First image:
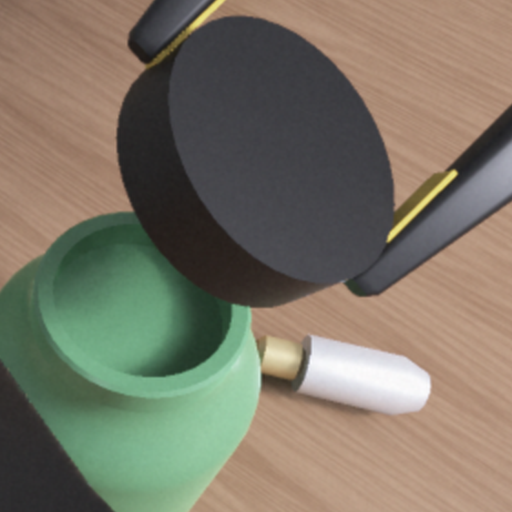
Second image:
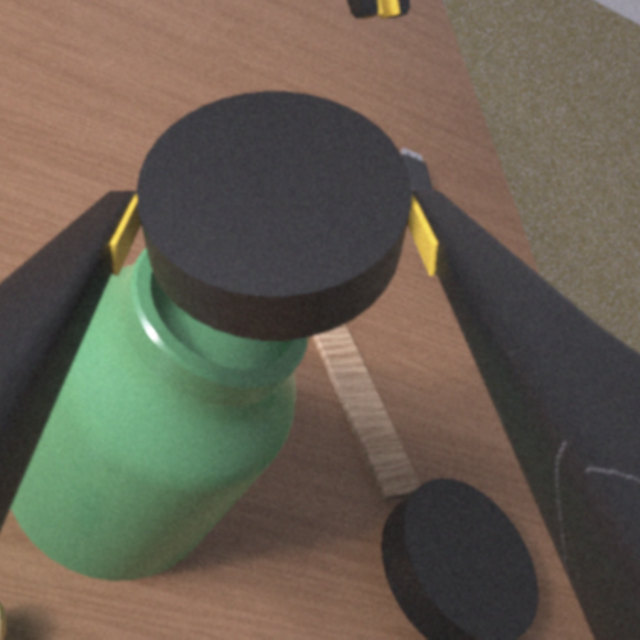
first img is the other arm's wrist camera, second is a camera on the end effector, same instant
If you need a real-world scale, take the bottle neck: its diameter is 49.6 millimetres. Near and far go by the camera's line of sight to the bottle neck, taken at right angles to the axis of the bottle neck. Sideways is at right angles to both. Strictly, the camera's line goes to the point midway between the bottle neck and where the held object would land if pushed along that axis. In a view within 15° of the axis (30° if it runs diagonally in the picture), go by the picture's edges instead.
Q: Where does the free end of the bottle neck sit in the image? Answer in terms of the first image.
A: [142, 297]
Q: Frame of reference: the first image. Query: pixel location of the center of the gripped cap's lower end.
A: [228, 178]
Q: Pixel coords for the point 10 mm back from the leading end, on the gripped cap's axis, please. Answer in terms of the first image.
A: [264, 157]
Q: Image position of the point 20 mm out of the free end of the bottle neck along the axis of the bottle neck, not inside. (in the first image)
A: [160, 250]
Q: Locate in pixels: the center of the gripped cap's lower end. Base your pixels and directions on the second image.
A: [274, 229]
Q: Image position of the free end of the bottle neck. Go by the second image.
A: [225, 300]
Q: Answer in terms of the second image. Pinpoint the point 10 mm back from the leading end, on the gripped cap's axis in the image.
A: [274, 199]
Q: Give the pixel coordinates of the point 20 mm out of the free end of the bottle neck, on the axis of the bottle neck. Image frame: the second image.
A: [258, 250]
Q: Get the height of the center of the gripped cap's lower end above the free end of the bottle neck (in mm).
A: 37
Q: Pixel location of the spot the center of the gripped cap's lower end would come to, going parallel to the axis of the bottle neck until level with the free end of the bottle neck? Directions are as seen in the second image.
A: [207, 330]
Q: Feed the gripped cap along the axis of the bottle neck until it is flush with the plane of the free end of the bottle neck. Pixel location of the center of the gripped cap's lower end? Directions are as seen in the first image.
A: [184, 274]
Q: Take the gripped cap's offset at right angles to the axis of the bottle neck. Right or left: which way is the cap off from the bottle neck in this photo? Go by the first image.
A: It's off to the right.
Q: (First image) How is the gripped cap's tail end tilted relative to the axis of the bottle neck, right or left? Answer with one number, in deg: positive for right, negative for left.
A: +27
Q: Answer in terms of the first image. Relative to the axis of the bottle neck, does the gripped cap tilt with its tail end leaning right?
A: Yes
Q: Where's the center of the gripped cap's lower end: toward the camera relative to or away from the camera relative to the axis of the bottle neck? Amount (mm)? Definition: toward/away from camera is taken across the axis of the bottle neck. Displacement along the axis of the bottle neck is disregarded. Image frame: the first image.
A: 10 mm away
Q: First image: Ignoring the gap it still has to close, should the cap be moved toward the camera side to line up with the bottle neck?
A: Yes
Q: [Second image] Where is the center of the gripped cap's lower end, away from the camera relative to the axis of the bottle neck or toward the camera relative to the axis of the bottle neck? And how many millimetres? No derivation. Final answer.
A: 12 mm toward
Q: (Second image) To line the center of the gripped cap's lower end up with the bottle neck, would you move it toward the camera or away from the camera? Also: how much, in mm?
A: 12 mm away
